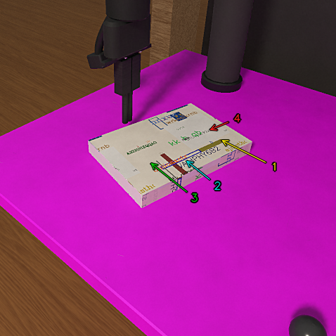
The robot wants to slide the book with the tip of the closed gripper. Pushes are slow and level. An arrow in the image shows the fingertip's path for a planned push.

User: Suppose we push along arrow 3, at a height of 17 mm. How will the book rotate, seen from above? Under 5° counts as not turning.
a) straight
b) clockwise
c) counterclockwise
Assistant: b
